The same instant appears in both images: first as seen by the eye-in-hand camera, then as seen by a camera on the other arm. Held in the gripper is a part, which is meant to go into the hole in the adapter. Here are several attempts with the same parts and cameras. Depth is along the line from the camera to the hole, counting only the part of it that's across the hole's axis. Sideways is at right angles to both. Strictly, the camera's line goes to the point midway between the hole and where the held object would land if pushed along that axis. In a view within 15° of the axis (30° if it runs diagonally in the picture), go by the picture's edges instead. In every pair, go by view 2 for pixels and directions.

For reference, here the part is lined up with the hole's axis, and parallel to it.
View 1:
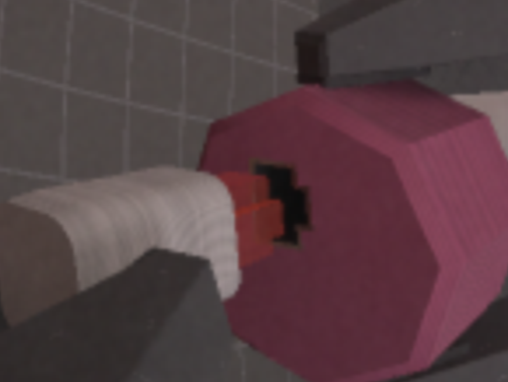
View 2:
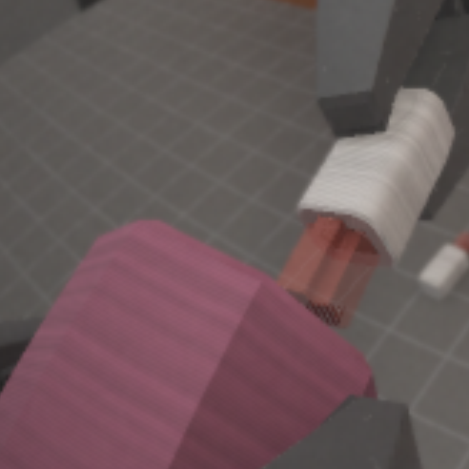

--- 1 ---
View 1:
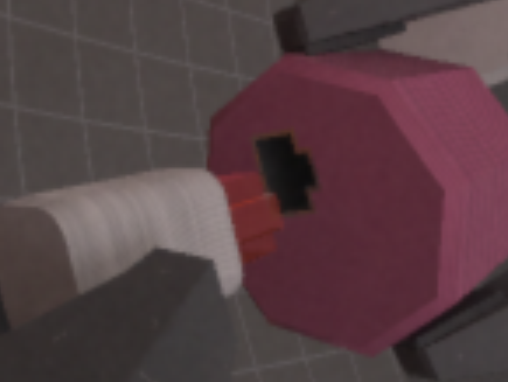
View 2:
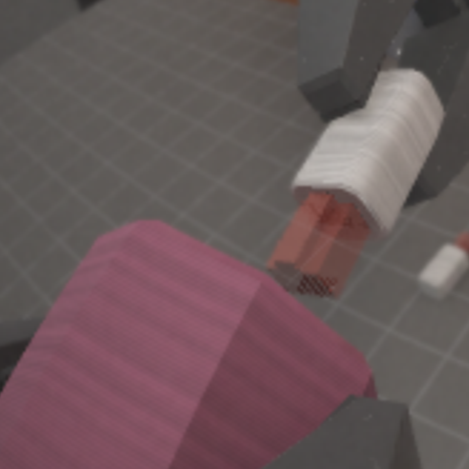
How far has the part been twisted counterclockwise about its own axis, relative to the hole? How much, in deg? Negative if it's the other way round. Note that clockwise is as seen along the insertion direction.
-5

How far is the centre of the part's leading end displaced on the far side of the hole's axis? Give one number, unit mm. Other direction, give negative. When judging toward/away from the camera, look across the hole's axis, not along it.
2.7

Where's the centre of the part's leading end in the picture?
x=300, y=283

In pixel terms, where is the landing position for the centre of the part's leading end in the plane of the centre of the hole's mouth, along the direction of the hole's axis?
x=270, y=343

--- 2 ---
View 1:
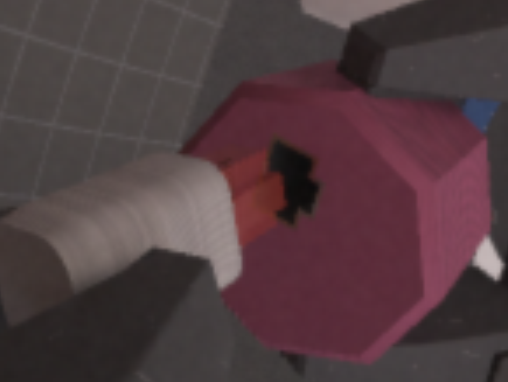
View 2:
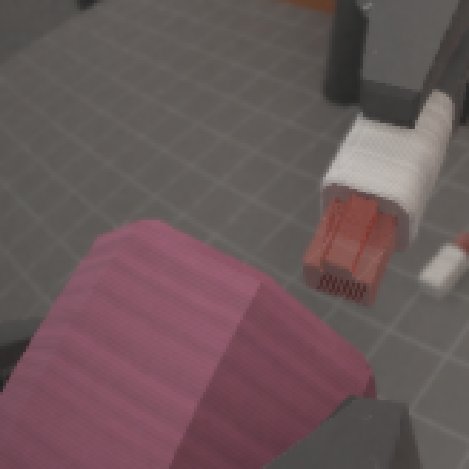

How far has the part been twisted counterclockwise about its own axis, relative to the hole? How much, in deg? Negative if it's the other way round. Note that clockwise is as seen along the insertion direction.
24

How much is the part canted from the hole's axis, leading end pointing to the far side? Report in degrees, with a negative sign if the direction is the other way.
-8

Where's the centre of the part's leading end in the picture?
x=337, y=286

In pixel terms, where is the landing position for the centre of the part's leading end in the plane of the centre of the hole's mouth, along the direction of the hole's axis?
x=305, y=353

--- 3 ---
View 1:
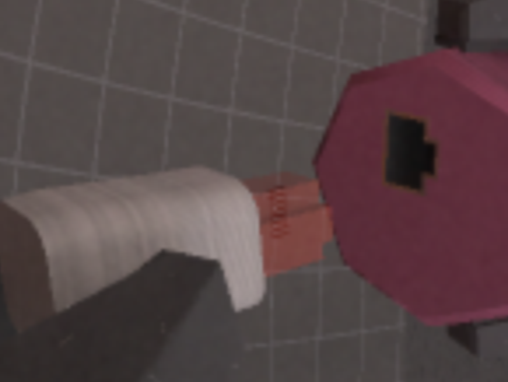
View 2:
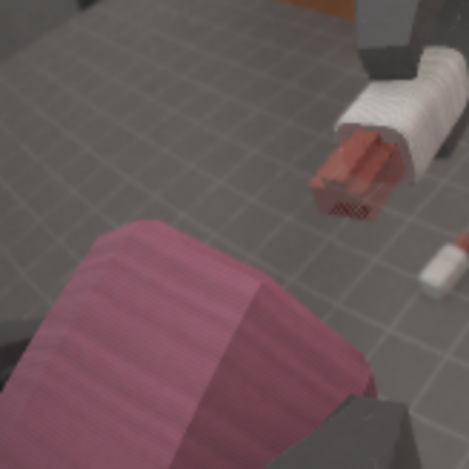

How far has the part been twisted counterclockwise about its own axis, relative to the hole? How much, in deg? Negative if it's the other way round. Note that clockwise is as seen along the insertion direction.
4

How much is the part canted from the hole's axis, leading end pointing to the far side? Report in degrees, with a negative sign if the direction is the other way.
-8

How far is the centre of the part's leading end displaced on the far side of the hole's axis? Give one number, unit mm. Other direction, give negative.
3.3

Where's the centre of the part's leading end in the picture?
x=340, y=204

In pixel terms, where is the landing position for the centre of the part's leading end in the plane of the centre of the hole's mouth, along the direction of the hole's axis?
x=266, y=342

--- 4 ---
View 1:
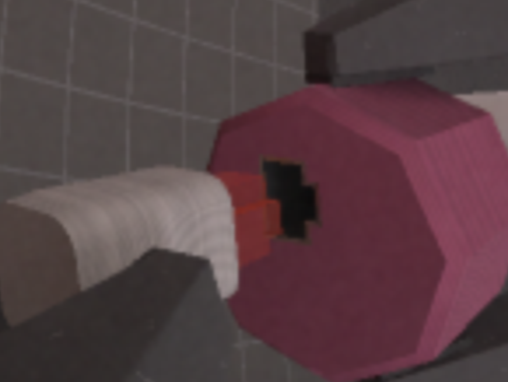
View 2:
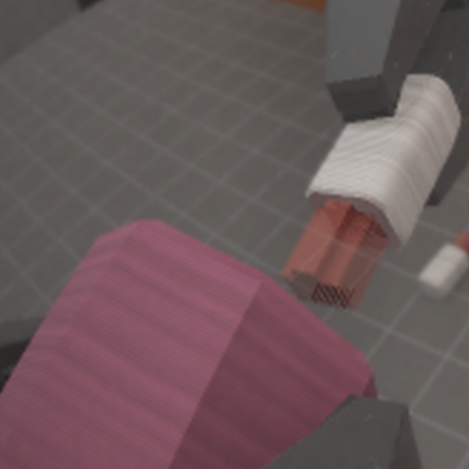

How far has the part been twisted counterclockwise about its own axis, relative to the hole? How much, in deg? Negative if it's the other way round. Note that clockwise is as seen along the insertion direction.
0

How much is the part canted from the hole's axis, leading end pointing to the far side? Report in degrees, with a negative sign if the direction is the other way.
0

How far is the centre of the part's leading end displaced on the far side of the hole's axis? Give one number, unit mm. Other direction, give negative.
-0.1

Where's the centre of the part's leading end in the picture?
x=317, y=293

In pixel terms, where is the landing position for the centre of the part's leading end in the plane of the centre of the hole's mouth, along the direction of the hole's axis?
x=290, y=348

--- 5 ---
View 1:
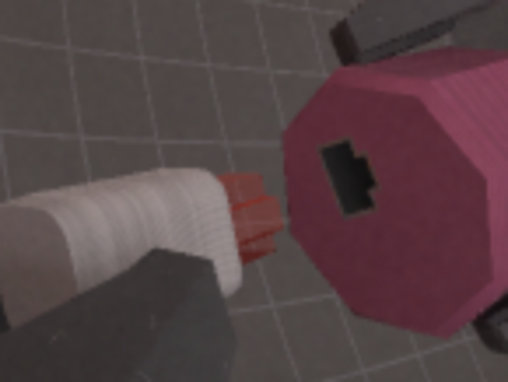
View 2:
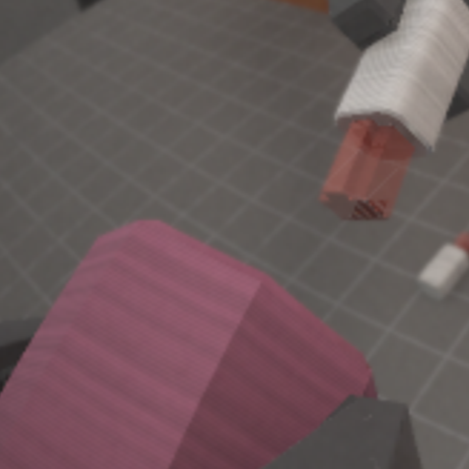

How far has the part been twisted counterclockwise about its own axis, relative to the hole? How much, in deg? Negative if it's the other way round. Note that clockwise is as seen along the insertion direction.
-13

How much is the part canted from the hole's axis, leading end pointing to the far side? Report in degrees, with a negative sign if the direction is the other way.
9

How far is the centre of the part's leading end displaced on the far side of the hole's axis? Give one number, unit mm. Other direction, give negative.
-1.4

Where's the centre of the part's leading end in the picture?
x=352, y=210

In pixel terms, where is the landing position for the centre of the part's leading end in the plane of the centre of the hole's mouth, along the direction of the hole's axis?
x=285, y=342
